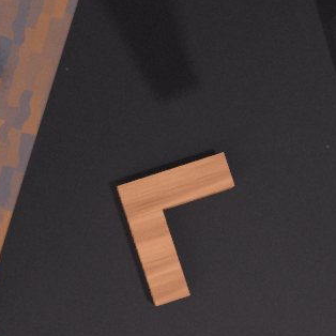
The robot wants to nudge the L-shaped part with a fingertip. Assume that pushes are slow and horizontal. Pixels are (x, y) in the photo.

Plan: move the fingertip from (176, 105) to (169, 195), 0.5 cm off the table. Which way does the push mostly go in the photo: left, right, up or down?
down

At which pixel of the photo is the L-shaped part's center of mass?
(167, 218)

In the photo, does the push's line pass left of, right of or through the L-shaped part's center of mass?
Through it

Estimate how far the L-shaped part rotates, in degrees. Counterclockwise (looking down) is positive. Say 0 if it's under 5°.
0
